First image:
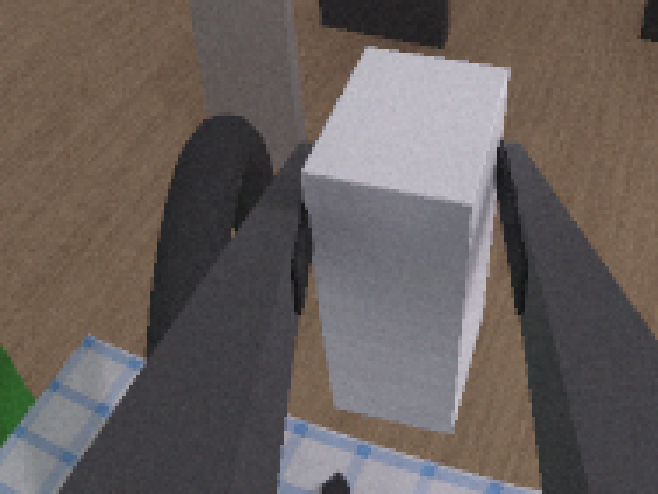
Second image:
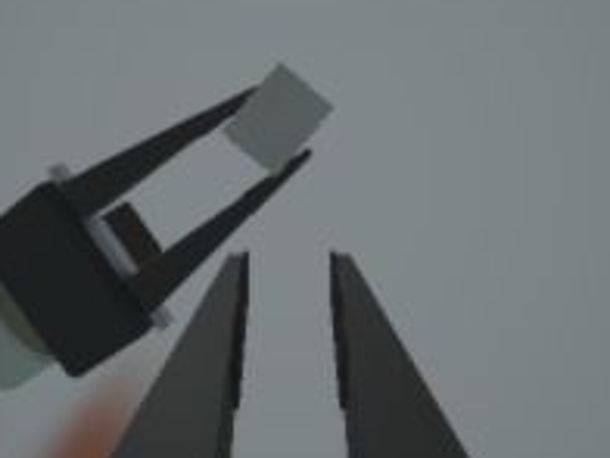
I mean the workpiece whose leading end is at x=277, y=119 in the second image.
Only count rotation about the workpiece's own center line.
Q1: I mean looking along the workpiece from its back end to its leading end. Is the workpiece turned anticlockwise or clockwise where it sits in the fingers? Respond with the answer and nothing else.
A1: Clockwise
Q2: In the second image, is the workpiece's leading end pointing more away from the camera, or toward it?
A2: Toward
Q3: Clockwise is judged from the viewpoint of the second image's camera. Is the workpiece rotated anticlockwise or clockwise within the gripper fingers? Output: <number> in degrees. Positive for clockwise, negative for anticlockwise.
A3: -14.6
